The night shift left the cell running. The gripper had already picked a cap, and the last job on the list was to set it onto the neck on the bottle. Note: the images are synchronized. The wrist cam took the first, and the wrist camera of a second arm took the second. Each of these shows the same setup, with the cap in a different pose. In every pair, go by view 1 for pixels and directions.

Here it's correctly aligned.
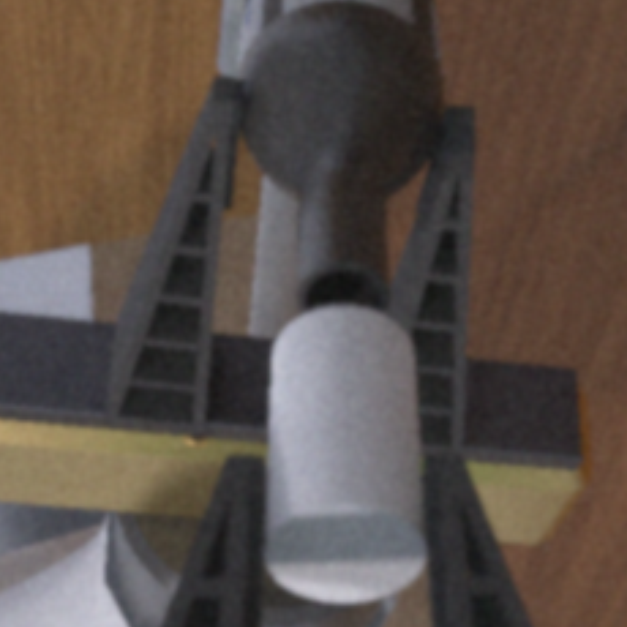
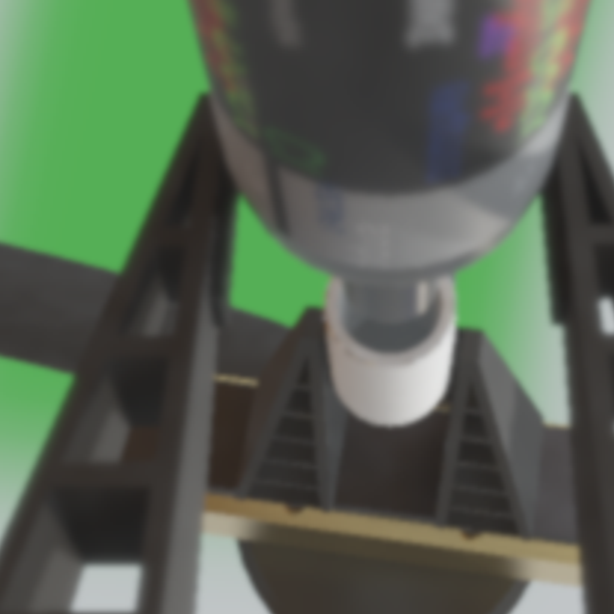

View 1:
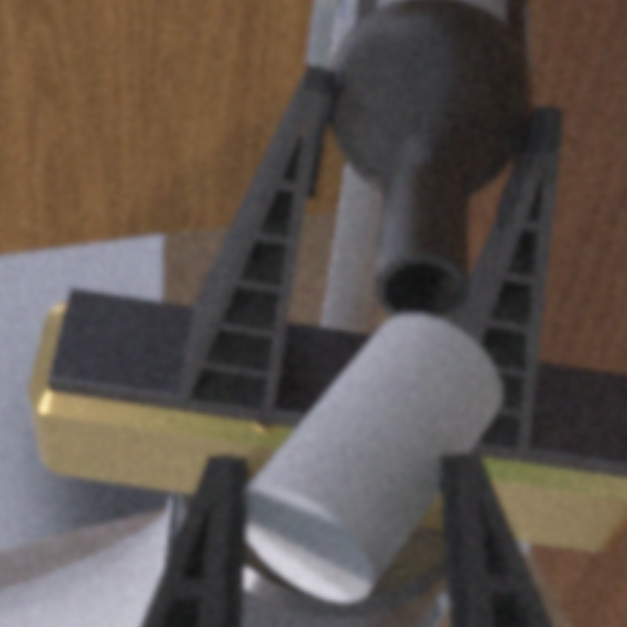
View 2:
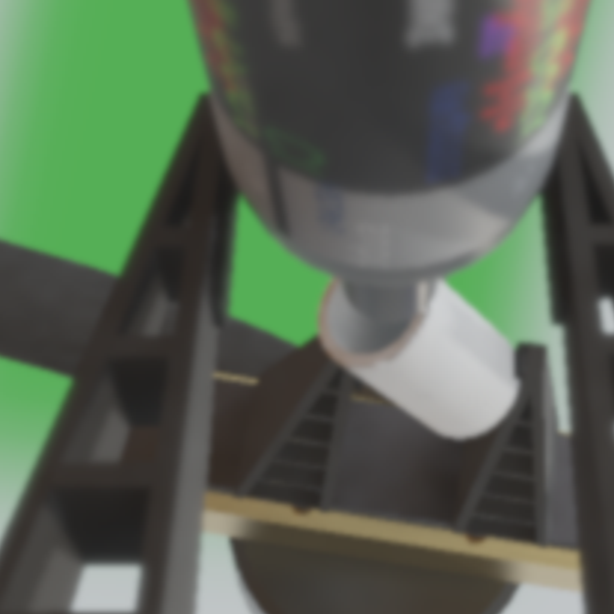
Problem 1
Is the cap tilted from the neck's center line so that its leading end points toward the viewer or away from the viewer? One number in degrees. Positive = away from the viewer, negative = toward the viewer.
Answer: -1
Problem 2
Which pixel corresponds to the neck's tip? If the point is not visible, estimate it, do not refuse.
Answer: (421, 291)

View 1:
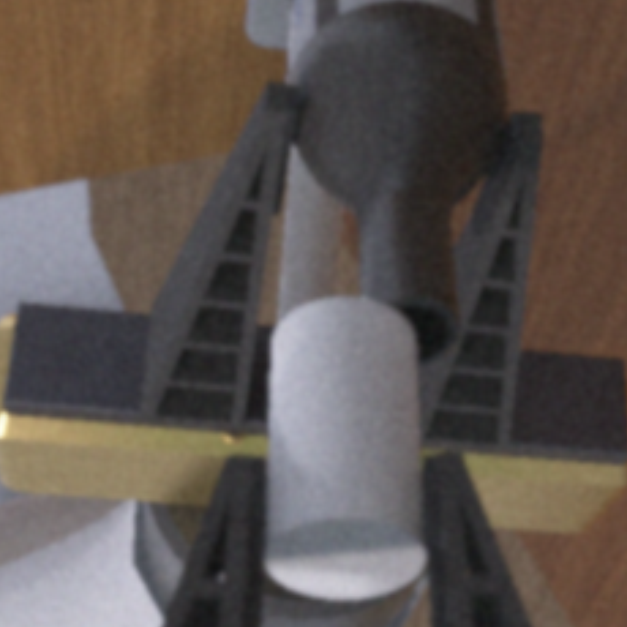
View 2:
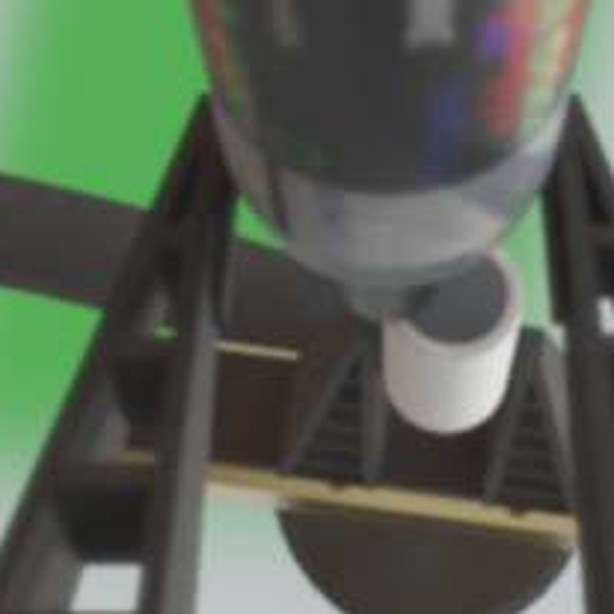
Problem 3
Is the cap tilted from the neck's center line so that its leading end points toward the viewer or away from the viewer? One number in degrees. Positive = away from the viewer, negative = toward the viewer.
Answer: -3
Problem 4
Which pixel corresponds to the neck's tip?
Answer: (410, 334)
